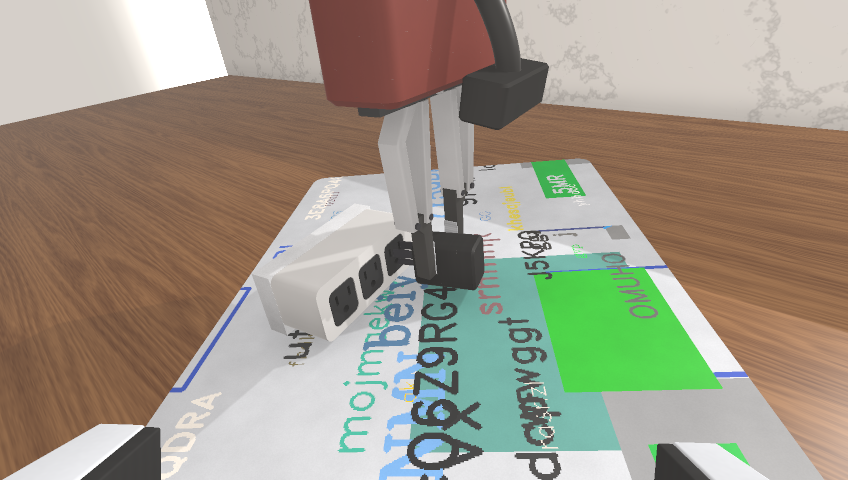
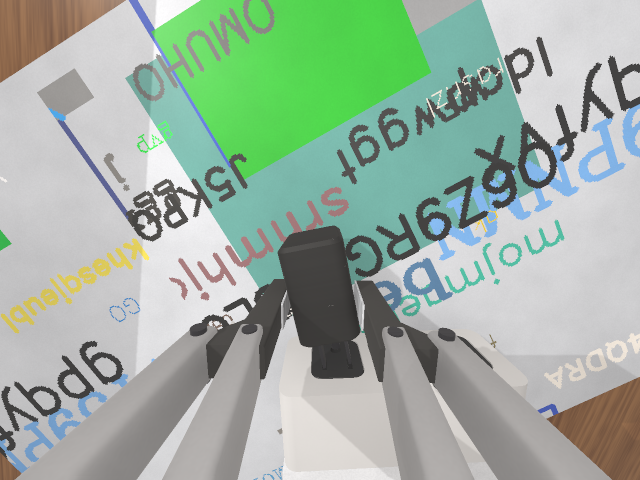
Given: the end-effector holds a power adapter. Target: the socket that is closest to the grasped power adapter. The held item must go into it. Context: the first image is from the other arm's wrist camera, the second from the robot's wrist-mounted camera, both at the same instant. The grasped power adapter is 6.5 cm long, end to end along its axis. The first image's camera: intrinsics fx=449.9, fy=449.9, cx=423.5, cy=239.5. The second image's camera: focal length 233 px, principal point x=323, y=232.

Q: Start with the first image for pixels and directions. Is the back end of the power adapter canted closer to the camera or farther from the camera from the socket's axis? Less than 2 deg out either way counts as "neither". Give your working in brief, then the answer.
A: If it were straight, the power adapter would be seen about 58° from end-on
It's seen about 66° from end-on
Its back end leans 66 - 58 = 8° farther from the camera, so its leading end points closer to the camera
=> Farther
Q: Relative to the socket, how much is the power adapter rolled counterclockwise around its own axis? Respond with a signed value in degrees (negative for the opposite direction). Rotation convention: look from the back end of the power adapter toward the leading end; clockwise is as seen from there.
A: -2
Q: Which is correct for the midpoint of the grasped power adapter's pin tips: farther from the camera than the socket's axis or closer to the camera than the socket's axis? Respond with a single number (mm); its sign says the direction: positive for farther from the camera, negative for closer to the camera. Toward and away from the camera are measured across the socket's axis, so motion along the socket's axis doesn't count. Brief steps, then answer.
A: The first image: leading end at x=397, y=254, socket at x=395, y=255
The second image: leading end at x=336, y=354, socket at x=336, y=356
Let g be the gap along the axis, d the offset away from the first image's camera, and s the offset downward in the first image
s ≈ -0.8 mm
In the first image it looks 1.5 mm out along the axis: 0.85 g + 0.53 d = 1.5
In the second image it looks 0.2 mm across the axis (right is positive): -0.83 d + 0.56 s = 0.2
Solving: g = 2.3 mm, d = -0.8 mm
=> -0.8
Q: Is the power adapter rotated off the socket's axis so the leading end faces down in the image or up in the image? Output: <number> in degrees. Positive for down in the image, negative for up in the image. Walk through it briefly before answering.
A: Leading end at x=397, y=254
50 mm back along its center line: x=459, y=260
If it were straight, that would be at x=455, y=267
The difference has a component of 7.6 px up in the image
At about 1.38 px/mm, that's 7.6 / 1.38 = 5.5 mm
Its back end leans asin(5.5 / 50) = 6° that way, so its leading end points down in the image
=> +6
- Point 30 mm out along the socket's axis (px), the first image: x=429, y=262
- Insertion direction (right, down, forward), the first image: [-0.86, -0.17, 0.48]
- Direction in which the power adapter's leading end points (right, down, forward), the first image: [-0.93, -0.08, 0.36]
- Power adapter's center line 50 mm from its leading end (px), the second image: x=317, y=265
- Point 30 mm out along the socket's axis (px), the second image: x=334, y=304
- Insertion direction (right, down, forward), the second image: [0.03, 0.98, 0.18]
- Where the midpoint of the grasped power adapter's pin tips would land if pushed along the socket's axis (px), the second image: x=336, y=358
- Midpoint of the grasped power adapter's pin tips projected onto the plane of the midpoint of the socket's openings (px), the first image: x=395, y=253
